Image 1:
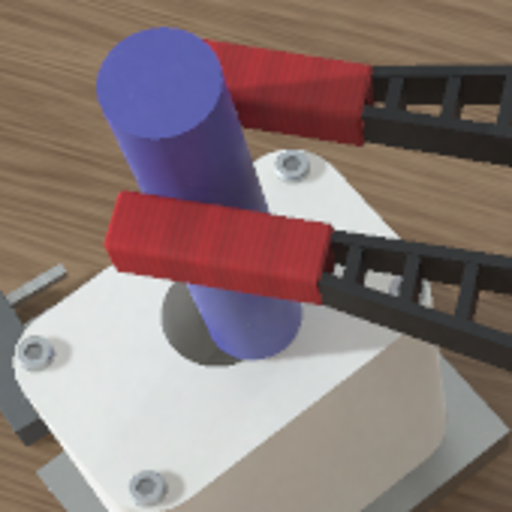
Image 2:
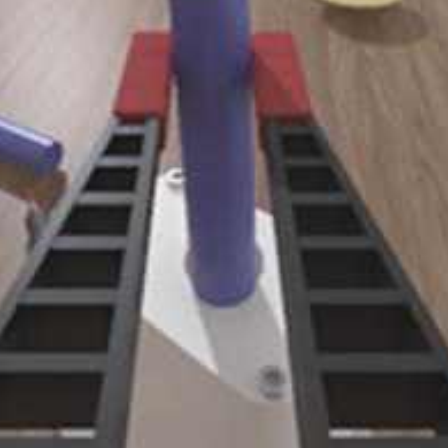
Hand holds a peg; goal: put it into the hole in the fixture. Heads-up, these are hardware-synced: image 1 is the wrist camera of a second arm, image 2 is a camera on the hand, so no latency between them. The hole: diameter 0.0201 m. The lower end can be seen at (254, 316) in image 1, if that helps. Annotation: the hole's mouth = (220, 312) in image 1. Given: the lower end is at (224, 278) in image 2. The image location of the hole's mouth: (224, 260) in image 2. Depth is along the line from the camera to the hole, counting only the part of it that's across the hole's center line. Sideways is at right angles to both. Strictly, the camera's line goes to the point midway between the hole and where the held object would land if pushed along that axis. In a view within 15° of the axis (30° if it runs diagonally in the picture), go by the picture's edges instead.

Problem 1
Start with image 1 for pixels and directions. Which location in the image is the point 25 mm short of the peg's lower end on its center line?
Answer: (230, 255)

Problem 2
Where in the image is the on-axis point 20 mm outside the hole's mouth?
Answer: (199, 261)

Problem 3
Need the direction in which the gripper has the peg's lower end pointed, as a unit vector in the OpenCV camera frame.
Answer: [0.01, 0.31, 0.95]

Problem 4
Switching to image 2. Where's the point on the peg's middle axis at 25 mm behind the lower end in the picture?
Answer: (219, 193)

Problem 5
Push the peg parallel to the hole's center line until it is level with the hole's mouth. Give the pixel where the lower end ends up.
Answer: (224, 282)

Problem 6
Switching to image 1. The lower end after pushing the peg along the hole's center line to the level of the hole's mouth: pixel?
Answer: (256, 319)

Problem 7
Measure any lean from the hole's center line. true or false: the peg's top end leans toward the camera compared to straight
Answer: true

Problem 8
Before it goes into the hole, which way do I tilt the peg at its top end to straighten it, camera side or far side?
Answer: Far side

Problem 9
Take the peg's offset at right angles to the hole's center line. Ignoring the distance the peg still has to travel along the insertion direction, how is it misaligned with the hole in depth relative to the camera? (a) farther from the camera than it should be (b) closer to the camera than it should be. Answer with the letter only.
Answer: b

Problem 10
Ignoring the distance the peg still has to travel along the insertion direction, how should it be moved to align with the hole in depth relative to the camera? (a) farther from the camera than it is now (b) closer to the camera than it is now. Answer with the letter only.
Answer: a

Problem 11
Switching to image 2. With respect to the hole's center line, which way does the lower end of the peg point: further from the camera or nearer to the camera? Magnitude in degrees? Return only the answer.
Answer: 0 degrees
